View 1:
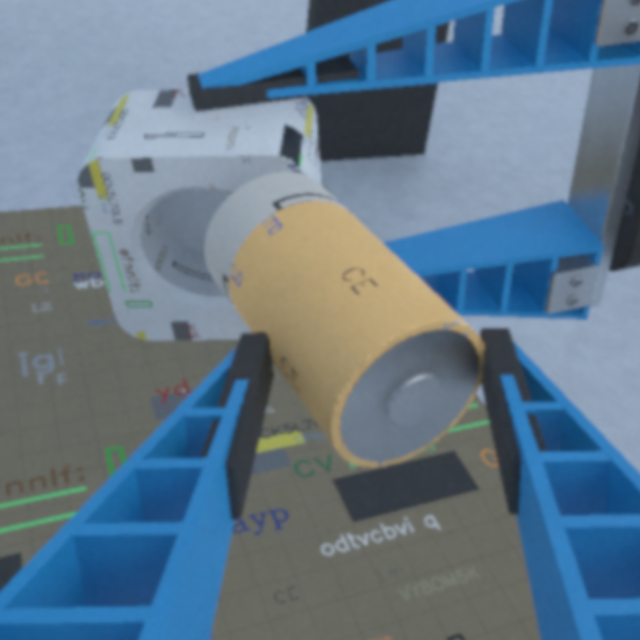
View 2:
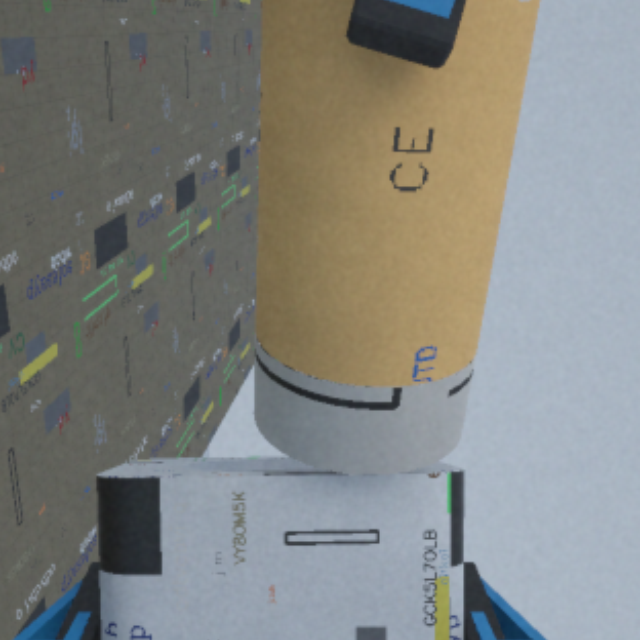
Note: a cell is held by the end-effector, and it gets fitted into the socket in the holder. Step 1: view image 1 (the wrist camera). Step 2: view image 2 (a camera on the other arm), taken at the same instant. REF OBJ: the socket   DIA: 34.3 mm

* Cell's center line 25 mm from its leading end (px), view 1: (321, 292)
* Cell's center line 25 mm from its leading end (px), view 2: (372, 267)
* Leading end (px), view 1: (271, 235)
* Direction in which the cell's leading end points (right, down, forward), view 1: [-0.51, -0.49, 0.70]
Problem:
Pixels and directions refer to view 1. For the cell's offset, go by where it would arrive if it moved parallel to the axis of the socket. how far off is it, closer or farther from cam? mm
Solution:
closer, 15.0 mm
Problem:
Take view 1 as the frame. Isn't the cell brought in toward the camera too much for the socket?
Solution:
Yes
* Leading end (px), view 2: (357, 418)
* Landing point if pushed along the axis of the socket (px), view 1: (274, 214)
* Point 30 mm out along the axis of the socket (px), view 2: (286, 294)
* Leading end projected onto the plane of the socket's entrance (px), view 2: (358, 470)
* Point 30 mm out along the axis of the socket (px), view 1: (187, 334)
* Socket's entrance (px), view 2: (289, 464)
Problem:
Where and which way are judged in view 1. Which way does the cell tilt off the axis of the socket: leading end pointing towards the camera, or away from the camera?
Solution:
Away
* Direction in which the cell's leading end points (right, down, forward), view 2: [-0.05, 0.82, 0.57]
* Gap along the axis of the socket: 8.2 mm
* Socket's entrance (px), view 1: (208, 250)
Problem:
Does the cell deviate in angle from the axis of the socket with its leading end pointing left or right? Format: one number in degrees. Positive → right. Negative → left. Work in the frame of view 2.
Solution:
-4
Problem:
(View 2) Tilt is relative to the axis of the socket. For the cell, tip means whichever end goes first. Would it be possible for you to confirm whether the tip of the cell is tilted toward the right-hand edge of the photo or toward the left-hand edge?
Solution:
It is tilted toward the left-hand edge.
